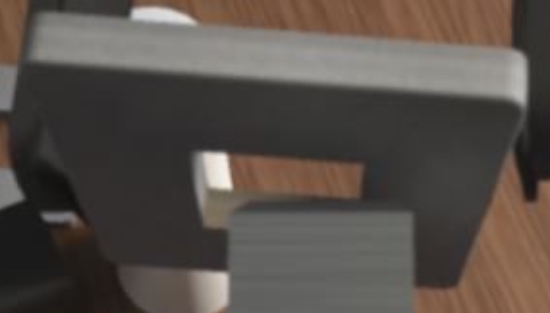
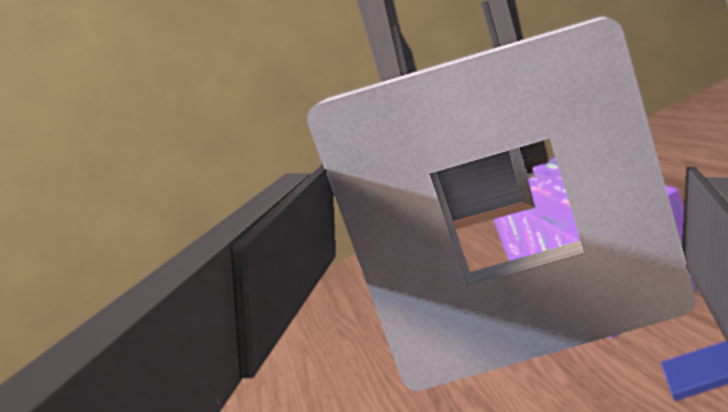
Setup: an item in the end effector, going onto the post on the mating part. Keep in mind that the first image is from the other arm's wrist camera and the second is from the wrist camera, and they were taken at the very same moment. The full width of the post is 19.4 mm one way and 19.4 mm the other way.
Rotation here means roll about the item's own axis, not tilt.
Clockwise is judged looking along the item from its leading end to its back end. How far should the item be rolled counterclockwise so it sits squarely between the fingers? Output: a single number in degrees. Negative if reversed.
17
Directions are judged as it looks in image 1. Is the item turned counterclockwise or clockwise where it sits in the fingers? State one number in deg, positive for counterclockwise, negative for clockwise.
-17
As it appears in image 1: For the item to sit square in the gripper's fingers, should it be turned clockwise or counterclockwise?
counterclockwise
